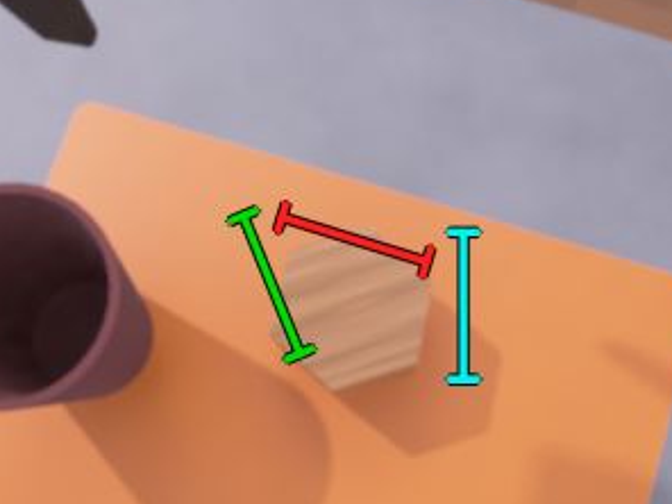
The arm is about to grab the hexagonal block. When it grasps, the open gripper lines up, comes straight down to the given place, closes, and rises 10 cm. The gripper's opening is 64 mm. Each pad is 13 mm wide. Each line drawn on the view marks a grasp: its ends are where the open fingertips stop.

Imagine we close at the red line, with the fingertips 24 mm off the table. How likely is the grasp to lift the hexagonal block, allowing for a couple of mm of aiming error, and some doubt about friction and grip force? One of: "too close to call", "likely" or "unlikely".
unlikely
